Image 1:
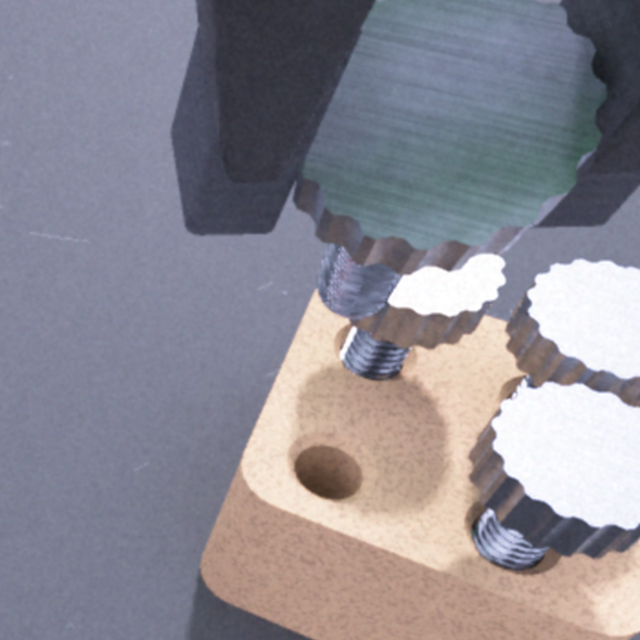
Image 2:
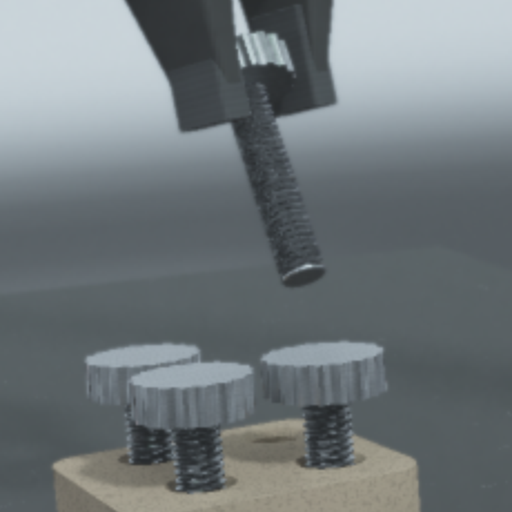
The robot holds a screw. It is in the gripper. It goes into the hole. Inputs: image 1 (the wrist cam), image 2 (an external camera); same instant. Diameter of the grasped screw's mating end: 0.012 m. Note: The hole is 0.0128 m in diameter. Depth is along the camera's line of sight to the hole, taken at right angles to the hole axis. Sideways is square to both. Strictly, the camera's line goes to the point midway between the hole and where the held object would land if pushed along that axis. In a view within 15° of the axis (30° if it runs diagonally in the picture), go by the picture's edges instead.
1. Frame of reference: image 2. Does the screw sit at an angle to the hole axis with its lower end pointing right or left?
right

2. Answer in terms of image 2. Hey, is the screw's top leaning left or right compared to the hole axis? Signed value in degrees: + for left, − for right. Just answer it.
12

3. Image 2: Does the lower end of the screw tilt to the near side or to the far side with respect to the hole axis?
near side

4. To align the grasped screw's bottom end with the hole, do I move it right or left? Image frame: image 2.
left

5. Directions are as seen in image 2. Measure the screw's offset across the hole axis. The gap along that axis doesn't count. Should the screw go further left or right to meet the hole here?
left
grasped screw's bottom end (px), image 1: (354, 284)
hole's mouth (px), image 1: (331, 466)
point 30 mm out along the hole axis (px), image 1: (387, 363)
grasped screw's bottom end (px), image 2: (304, 277)
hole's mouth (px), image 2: (273, 435)
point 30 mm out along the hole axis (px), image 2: (263, 319)
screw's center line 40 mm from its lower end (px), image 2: (259, 140)
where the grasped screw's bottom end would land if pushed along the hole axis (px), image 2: (316, 432)
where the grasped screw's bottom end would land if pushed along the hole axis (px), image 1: (287, 430)
